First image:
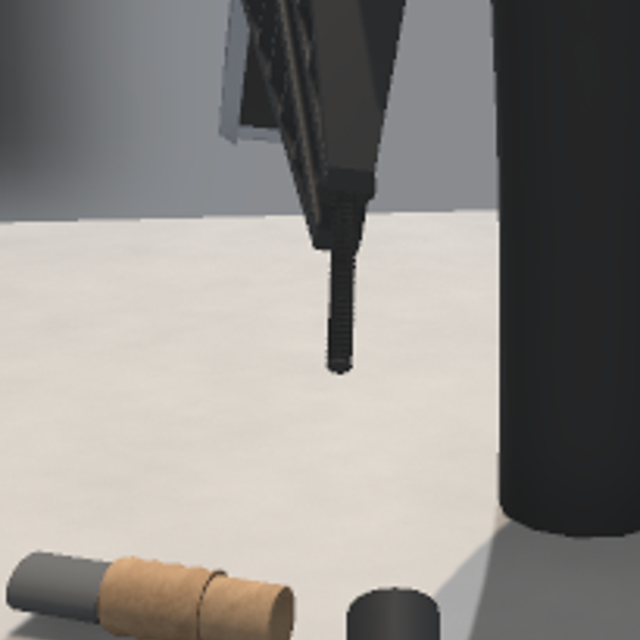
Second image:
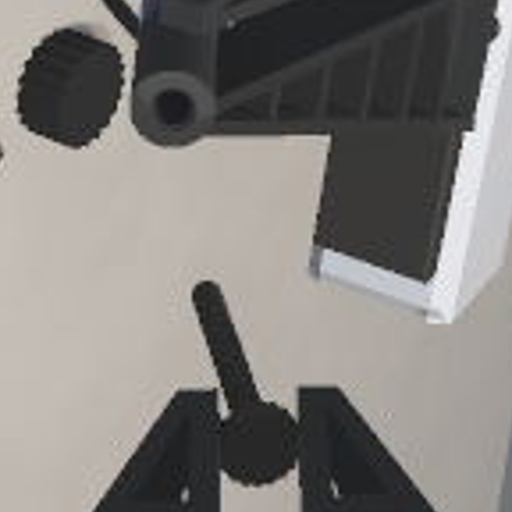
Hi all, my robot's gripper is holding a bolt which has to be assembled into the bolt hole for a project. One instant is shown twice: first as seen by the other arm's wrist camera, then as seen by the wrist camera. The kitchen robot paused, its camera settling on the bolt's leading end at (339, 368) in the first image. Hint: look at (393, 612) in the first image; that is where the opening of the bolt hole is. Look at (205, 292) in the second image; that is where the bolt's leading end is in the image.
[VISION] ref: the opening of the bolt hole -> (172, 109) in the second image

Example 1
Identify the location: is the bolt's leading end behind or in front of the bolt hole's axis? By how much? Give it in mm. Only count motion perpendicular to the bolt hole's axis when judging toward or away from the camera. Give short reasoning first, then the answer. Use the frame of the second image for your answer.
The second image: tip at (205, 292), bolt hole at (172, 109)
The first image: tip at (339, 368), bolt hole at (393, 612)
Let g be the gap along the axis, d the offset away from the second image's camera, and s the offset to the right in the second image
s ≈ 4.2 mm
In the second image it looks 17.3 mm out along the axis: 0.42 g + 0.91 d - 0.02 s = 17.3
In the first image it looks 26.9 mm out along the axis: 0.85 g + 0.05 d + 0.52 s = 26.9
Solving: g = 28.7 mm, d = 5.8 mm
Answer: behind, 5.8 mm
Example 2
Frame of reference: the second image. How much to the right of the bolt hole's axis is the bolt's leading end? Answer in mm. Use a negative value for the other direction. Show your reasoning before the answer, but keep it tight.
Tip at (205, 292), bolt hole at (172, 109)
Gap along the axis ≈ 28.6 mm
Pushed straight in, it lands at (208, 159)
Its miss has a component of 38.7 px to the right
Scale that way ≈ 9.12 px/mm
Offset = 38.7 / 9.12 = 4.2 mm
Answer: +4.2
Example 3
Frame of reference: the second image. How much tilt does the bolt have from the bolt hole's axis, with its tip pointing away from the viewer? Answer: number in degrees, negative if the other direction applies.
+1
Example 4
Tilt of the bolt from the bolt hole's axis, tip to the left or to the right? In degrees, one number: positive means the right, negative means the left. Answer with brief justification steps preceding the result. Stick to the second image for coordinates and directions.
Tip at (205, 292)
20 mm back along its center line: (246, 409)
If it were straight, that would be at (203, 413)
The difference has a component of 42.8 px to the right
At about 11.67 px/mm, that's 42.8 / 11.67 = 3.7 mm
Its rear end leans asin(3.7 / 20) = 11° that way, so its tip points to the left
Answer: -11
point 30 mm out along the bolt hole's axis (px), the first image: (387, 384)
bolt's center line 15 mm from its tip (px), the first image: (343, 256)
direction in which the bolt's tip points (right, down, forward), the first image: [-0.01, 0.86, -0.51]
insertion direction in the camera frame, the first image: [0.02, 0.75, -0.66]
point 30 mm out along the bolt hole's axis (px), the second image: (163, 245)
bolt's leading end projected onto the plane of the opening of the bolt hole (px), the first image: (338, 588)
